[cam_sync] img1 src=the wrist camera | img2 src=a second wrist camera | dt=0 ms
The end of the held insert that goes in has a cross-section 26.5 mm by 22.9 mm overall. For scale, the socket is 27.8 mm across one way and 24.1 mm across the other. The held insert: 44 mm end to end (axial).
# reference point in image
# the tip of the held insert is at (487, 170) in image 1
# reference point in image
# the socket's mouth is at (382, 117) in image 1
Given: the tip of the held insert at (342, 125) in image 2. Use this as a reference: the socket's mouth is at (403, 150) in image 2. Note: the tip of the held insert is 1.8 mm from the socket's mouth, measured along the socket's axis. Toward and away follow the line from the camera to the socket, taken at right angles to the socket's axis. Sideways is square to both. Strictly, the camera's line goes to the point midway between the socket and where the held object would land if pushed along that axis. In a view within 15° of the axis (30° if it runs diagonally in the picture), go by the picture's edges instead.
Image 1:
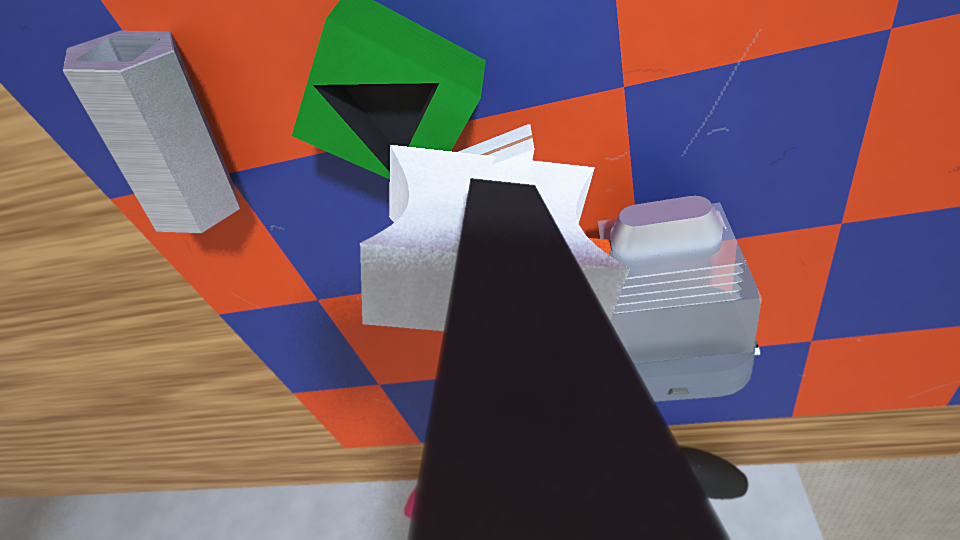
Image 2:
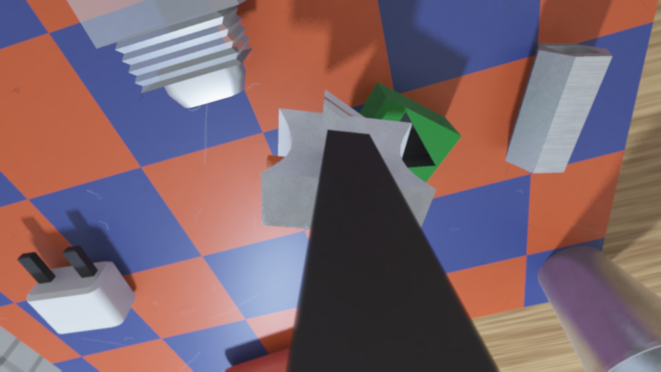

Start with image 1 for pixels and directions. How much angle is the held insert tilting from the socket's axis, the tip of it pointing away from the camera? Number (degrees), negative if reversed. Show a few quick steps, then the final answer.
If it were straight, the held insert would be seen about 35° from end-on
It's seen about 29° from end-on
Its back end leans 35 - 29 = 6° nearer to the camera, so its tip points further from the camera
So: 6
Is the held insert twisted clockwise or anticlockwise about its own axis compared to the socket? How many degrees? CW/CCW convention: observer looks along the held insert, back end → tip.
Anticlockwise, 21 degrees
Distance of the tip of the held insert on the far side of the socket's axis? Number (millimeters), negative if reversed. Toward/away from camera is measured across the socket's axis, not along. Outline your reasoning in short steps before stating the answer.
Image 1: tip at (487, 170), socket at (382, 117)
Image 2: tip at (342, 125), socket at (403, 150)
Let g be the gap along the axis, d the offset away from image 1's camera, and s the offset to the right in image 1
s ≈ 26.4 mm
In image 1 it looks 1.1 mm out along the axis: 0.53 g + 0.83 d - 0.17 s = 1.1
In image 2 it looks -18.1 mm out along the axis: 0.51 g - 0.62 d - 0.59 s = -18.1
Solving: g = 1.8 mm, d = 5.6 mm
So: 5.6
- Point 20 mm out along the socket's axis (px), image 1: (362, 168)
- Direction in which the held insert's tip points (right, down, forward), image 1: [0.00, -0.62, 0.78]
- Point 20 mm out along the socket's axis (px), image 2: (416, 177)
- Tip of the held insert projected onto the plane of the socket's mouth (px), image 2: (341, 123)
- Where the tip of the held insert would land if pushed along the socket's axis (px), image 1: (488, 166)
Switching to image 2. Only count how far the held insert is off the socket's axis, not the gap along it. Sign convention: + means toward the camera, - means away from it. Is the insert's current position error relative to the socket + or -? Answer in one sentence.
The error is +.
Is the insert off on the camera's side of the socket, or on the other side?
the camera's side
